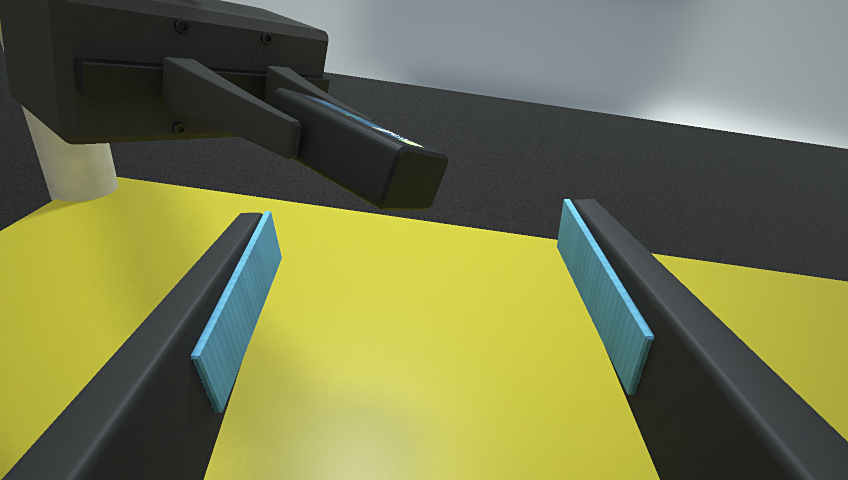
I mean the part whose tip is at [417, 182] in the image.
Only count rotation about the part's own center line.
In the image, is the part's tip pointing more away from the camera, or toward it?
toward

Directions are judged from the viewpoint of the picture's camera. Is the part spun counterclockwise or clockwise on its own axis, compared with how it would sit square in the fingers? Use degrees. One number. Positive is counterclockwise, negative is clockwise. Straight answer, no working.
-11
